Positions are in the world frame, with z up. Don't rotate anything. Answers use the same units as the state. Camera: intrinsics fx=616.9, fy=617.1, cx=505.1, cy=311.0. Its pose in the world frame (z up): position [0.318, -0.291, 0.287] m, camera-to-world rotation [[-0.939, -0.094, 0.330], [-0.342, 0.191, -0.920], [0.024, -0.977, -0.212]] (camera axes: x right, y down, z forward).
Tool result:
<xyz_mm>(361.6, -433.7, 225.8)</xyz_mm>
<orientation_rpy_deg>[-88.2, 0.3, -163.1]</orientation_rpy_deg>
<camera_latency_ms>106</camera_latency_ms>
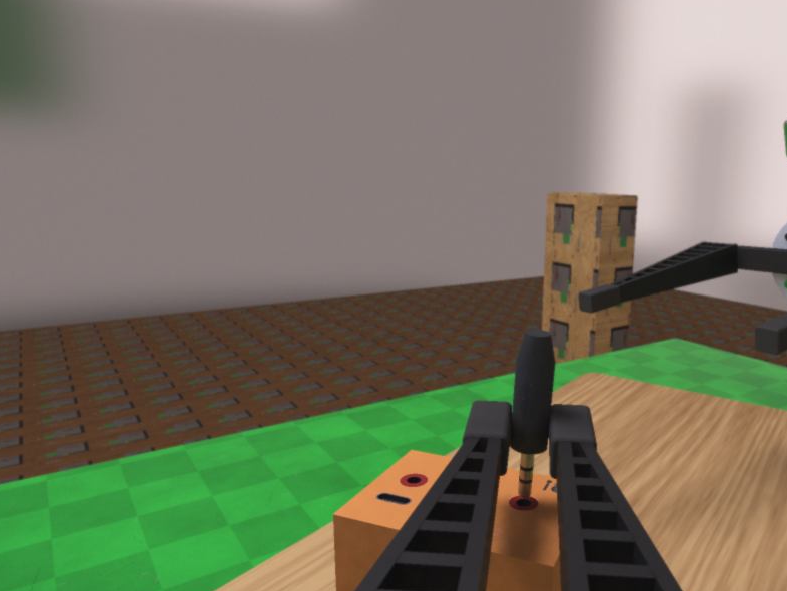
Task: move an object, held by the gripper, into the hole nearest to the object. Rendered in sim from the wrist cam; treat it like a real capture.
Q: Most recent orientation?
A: [-88.2, 0.3, -163.1]
